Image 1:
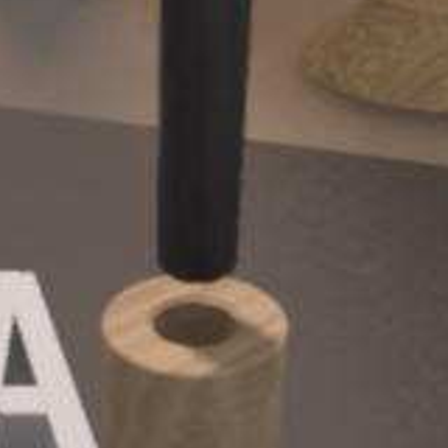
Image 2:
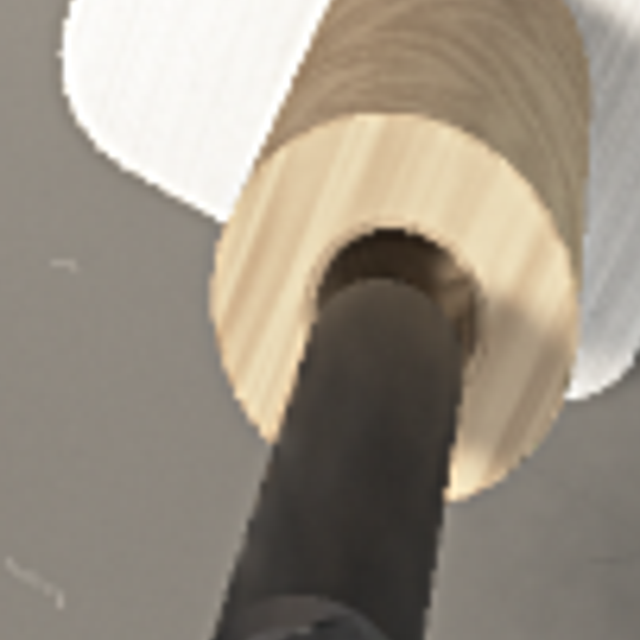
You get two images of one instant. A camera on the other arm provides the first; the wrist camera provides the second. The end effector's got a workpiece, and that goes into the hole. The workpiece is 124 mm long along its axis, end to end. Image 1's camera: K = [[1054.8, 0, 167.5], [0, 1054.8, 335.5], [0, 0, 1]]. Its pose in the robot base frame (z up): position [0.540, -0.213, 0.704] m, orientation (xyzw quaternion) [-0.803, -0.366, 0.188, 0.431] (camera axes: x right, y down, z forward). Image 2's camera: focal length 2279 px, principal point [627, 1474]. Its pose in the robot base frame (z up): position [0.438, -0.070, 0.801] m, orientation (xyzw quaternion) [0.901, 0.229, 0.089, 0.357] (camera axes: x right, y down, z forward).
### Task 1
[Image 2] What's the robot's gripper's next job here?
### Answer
It's lined up and straight, so slide it straight in.
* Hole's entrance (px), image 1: [195, 320]
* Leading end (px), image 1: [196, 267]
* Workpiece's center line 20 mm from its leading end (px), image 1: [201, 133]
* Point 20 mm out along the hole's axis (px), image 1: [199, 194]
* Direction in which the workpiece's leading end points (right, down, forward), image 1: [-0.02, 0.83, 0.56]
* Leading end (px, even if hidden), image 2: [386, 361]
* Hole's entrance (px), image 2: [396, 322]
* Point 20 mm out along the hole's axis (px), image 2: [373, 416]
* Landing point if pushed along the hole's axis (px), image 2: [395, 322]
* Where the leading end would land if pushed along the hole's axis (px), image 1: [195, 319]
